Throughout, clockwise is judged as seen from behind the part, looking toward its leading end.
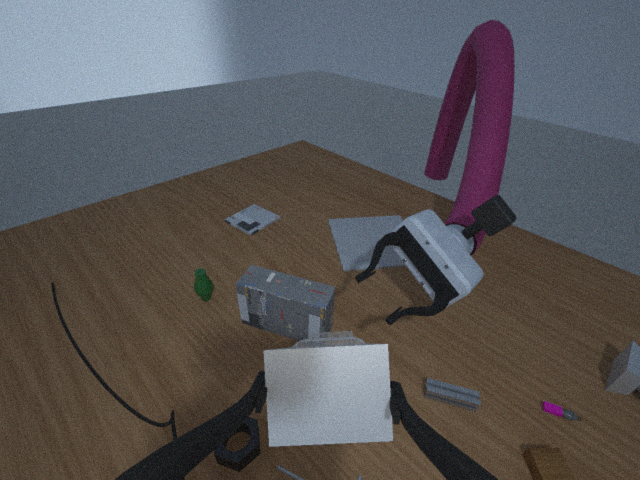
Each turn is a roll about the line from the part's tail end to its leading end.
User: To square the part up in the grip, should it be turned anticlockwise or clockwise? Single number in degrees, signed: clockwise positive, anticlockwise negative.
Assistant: +7
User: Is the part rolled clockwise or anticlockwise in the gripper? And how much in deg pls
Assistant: Anticlockwise, 7°
